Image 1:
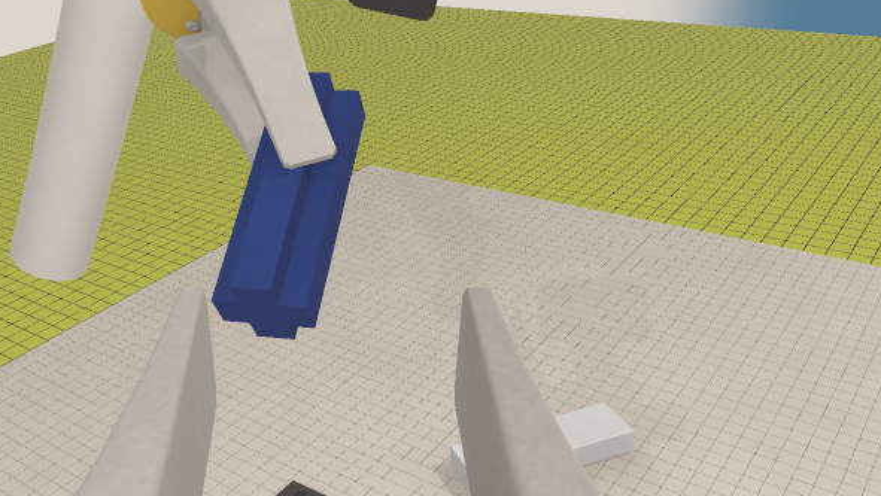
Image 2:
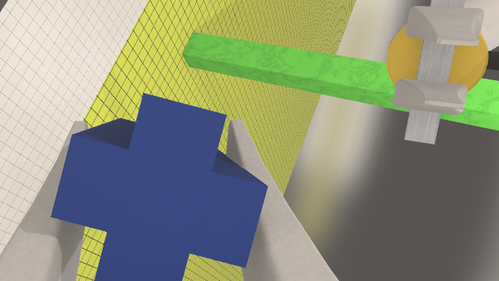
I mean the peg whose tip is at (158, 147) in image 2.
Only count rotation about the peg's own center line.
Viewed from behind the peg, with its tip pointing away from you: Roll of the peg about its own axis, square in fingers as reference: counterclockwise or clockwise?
clockwise
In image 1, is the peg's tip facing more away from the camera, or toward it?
toward
